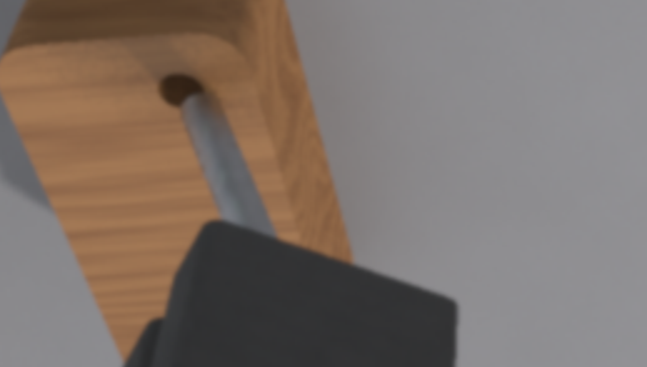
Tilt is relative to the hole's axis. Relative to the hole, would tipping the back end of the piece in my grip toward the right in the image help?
No
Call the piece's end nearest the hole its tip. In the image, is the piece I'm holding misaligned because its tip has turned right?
No
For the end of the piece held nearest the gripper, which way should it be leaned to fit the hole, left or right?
left
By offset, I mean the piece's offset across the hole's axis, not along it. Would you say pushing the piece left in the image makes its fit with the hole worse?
No
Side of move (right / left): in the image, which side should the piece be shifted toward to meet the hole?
Left
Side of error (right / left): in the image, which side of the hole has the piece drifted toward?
Right
